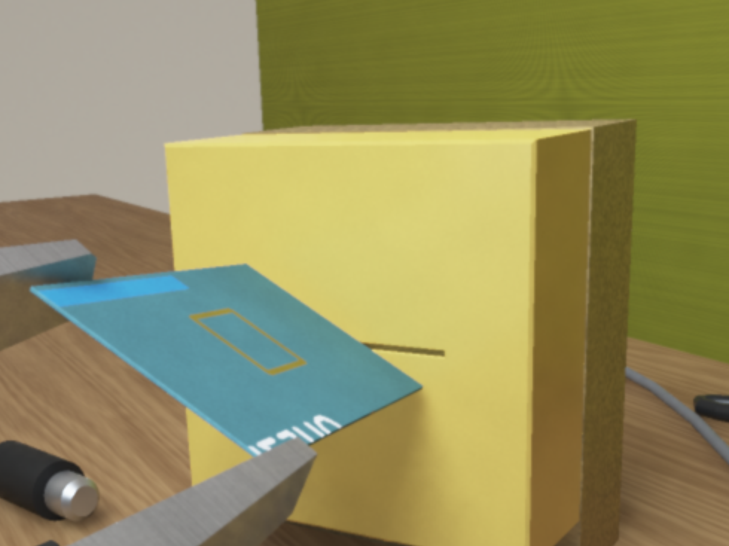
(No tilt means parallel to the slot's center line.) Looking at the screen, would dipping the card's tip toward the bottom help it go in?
No
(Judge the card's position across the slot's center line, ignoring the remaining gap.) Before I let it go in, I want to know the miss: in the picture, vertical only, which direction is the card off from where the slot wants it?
Up
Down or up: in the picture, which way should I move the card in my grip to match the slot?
down
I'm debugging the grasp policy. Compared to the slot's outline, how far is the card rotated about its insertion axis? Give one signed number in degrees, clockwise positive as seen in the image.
30°
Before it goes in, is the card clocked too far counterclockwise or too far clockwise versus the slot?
clockwise
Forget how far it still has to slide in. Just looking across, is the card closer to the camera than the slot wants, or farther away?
closer
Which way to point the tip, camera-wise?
Toward the camera.
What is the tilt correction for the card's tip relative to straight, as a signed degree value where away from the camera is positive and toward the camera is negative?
-11°
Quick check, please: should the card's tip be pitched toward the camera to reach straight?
Yes
